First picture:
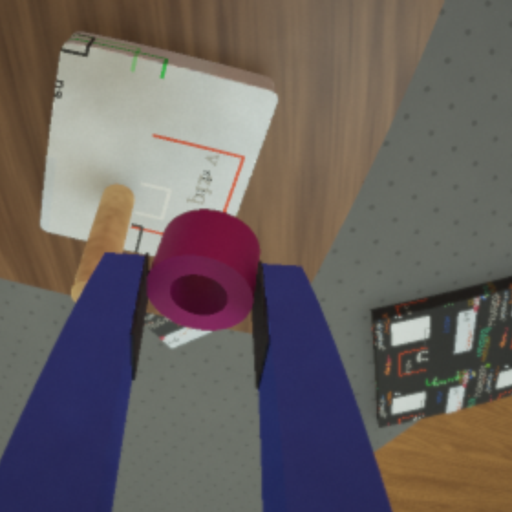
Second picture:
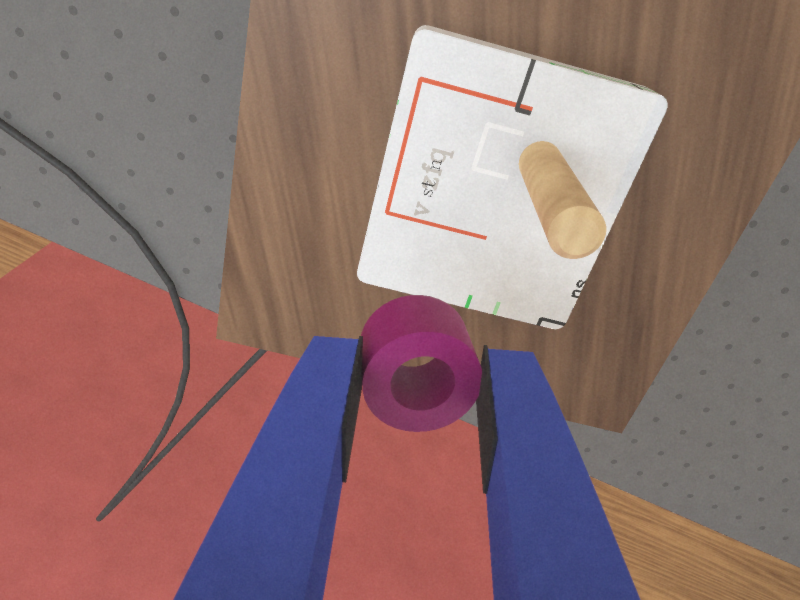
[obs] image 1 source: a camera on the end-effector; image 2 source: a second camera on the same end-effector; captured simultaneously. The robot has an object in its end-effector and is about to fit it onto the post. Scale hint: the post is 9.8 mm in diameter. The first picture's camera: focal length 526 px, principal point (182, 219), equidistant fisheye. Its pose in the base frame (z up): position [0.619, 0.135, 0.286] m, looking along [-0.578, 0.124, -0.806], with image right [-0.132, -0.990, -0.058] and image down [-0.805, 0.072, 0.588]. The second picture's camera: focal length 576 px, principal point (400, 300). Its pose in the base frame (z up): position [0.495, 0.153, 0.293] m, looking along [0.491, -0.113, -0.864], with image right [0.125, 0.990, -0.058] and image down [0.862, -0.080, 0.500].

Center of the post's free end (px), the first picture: (90, 300)
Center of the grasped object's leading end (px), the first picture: (210, 247)
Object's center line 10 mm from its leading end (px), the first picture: (201, 283)
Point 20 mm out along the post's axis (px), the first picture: (72, 368)
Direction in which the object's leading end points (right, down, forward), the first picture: [0.21, -0.62, 0.76]
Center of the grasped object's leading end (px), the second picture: (413, 342)
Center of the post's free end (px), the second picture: (578, 236)
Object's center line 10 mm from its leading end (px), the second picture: (420, 373)
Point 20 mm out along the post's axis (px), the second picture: (608, 295)
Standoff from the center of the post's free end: 4 mm
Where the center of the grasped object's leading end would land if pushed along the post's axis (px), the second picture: (414, 331)
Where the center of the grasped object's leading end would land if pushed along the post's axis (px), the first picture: (211, 236)

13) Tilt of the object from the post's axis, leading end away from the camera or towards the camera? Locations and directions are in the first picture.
Towards

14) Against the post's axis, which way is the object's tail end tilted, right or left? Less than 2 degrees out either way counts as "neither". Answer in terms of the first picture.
Left

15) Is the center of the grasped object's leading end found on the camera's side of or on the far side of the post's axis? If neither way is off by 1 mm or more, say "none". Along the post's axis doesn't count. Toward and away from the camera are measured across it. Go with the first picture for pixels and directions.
Camera's side

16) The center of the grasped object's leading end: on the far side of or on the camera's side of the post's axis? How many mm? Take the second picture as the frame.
Far side, 14 mm

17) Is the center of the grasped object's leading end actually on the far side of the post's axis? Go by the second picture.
Yes
